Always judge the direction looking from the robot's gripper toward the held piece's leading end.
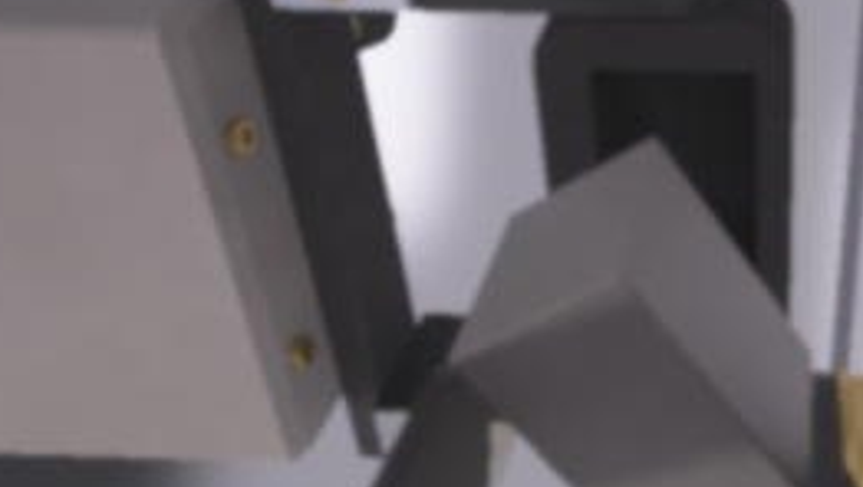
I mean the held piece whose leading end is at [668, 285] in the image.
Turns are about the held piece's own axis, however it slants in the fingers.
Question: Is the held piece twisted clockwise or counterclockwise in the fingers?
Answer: counterclockwise
